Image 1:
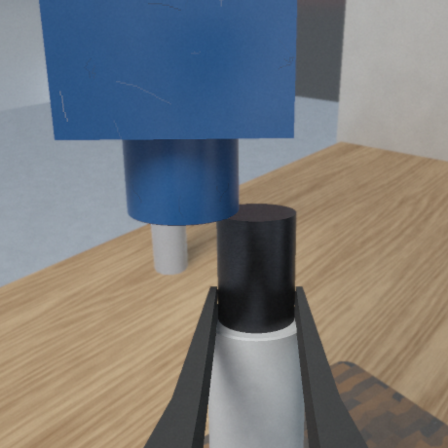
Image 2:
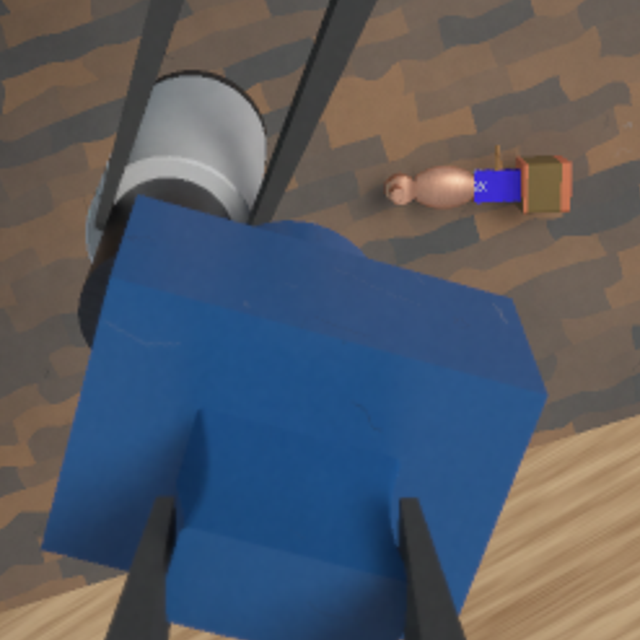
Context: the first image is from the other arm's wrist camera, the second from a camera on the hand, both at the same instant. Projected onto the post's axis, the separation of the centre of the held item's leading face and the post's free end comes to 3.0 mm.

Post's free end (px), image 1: [256, 211]
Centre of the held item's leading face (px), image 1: [183, 210]
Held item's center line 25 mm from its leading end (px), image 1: [180, 123]
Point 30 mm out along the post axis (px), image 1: [256, 114]
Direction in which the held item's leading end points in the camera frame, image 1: [0.00, 0.95, 0.31]
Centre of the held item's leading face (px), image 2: [289, 311]
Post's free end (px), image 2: [151, 316]
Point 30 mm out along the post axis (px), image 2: [131, 398]
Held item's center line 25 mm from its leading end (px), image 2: [288, 372]
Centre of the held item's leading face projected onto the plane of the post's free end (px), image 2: [289, 304]
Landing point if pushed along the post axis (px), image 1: [184, 219]
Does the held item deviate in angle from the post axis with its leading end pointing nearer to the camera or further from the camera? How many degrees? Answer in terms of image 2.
3° further
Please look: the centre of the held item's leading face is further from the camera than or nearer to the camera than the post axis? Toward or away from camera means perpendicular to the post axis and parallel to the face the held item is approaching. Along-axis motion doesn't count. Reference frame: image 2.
Nearer
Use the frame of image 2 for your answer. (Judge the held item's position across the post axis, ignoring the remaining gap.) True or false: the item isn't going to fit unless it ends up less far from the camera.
False
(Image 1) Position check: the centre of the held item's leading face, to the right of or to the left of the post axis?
Left
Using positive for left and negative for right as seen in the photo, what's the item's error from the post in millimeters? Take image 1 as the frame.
+21.9 mm
